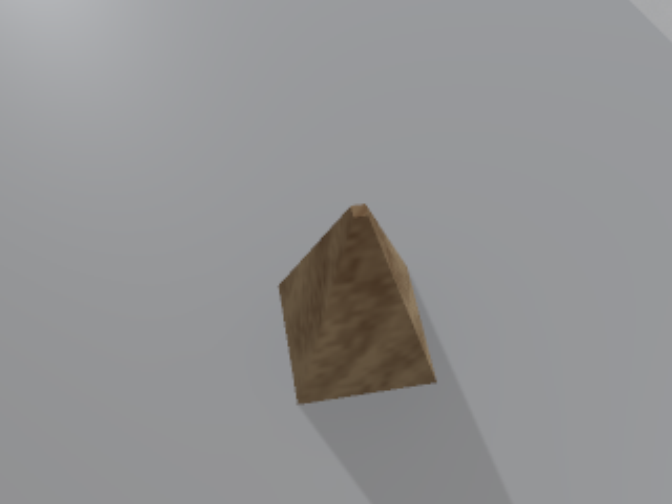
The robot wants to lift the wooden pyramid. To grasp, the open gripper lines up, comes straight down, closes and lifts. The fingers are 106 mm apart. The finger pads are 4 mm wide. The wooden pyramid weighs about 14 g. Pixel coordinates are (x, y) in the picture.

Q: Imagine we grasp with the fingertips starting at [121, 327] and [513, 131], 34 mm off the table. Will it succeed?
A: No.
